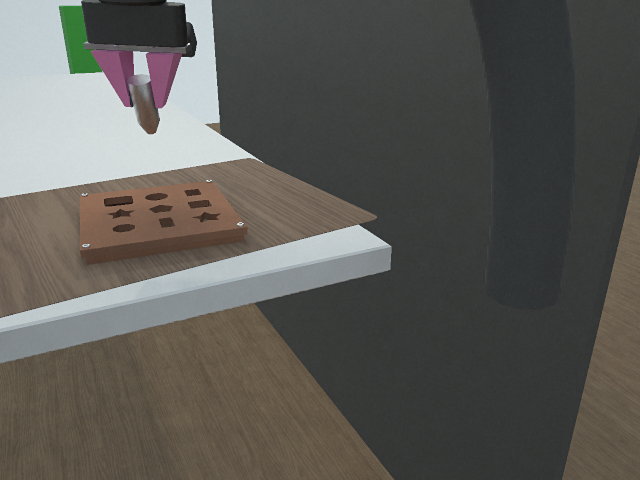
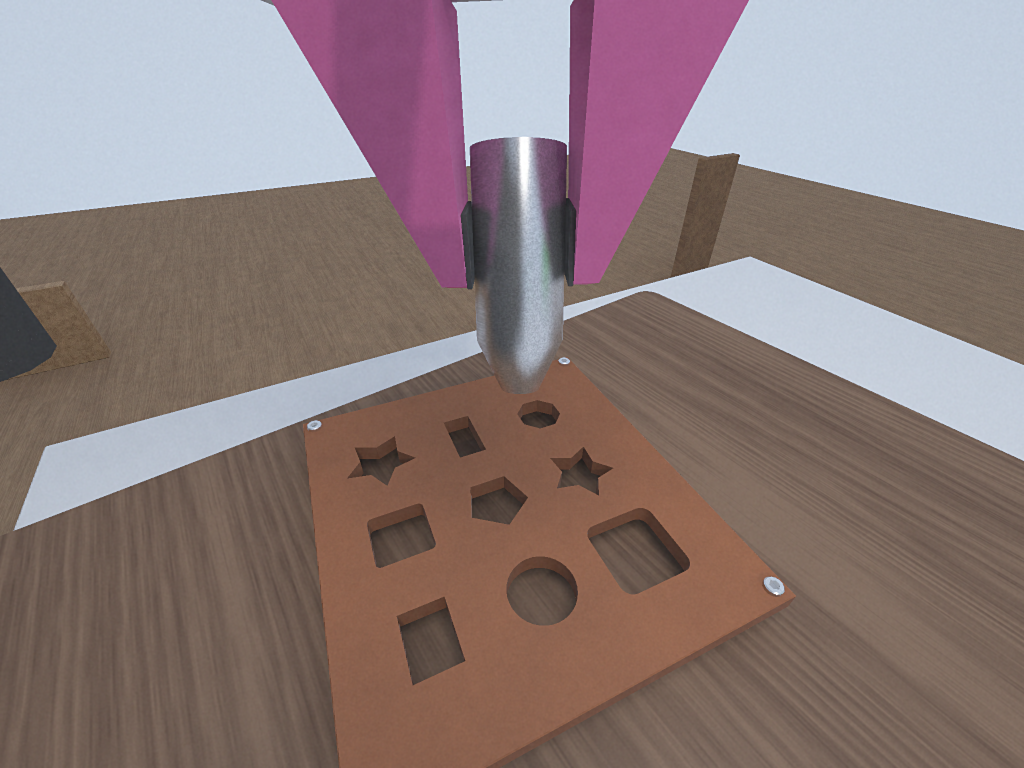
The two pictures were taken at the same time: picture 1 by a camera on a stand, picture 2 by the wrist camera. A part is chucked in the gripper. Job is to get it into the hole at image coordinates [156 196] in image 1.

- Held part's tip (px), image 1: (151, 131)
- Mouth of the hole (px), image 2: (542, 588)
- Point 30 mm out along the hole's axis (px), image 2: (546, 539)
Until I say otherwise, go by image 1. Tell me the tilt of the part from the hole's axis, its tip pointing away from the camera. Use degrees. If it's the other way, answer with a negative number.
+19
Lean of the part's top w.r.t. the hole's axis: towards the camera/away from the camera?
Towards
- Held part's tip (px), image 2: (520, 388)
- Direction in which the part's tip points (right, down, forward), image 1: [-0.01, 0.73, 0.69]
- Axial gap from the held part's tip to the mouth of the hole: 7.76 cm
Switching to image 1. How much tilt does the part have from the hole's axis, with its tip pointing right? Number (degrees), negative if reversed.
+6
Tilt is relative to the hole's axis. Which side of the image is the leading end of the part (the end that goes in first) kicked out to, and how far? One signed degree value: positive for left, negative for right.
-6°
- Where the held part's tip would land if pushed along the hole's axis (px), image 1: (159, 201)
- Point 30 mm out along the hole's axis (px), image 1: (153, 171)
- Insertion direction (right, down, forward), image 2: [0.00, 0.79, 0.62]
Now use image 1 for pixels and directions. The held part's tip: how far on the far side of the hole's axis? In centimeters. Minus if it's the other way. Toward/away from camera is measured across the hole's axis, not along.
-1.82
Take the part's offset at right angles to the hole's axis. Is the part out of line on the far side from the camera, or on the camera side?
On the camera side, 18.2 mm.
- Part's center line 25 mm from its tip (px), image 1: (146, 110)
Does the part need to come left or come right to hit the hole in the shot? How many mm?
Left, 2.8 mm
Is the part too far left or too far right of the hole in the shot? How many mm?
Right, 2.8 mm
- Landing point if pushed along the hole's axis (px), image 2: (517, 547)
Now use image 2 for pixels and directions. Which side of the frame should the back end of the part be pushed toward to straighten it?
Right
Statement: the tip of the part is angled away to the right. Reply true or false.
true
